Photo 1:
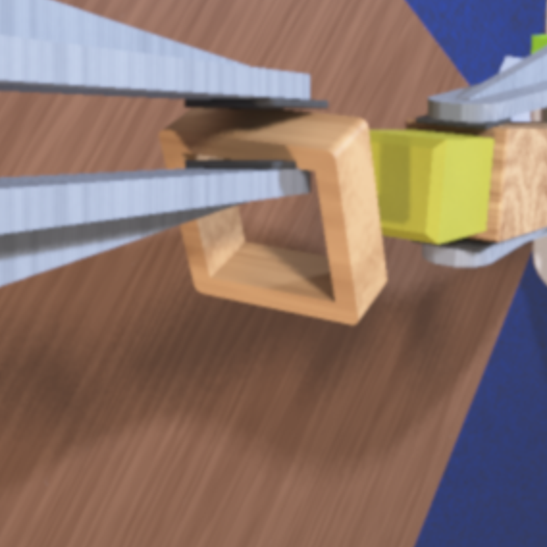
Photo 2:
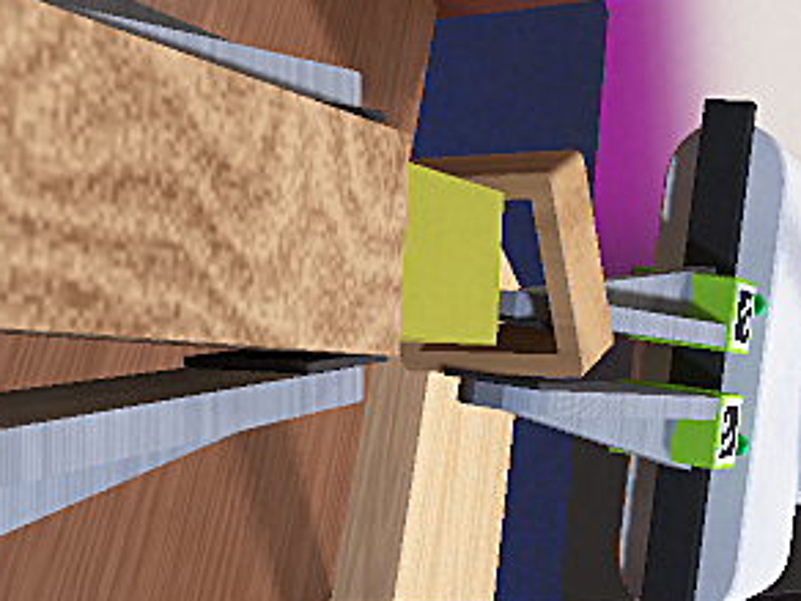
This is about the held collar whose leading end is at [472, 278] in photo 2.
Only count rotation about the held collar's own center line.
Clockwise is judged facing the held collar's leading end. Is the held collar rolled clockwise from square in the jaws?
no
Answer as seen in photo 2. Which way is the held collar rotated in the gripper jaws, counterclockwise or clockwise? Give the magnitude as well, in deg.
counterclockwise, 7°
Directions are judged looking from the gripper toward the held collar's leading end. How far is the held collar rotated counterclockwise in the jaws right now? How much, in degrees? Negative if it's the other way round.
-7
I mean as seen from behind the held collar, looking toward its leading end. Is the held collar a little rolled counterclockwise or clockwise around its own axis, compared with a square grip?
clockwise
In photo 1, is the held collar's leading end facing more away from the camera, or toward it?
away
